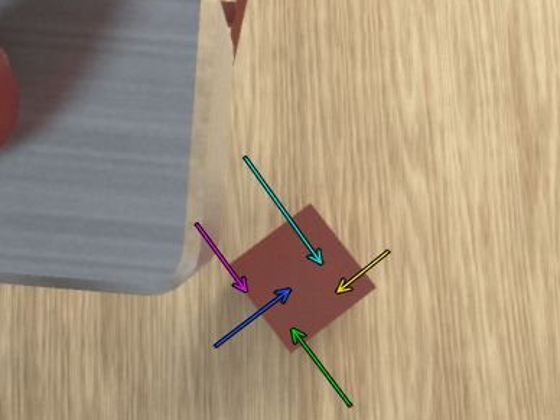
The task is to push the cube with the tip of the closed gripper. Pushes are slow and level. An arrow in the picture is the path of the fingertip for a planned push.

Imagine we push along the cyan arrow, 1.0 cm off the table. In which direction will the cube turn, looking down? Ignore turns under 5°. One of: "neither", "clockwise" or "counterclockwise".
clockwise
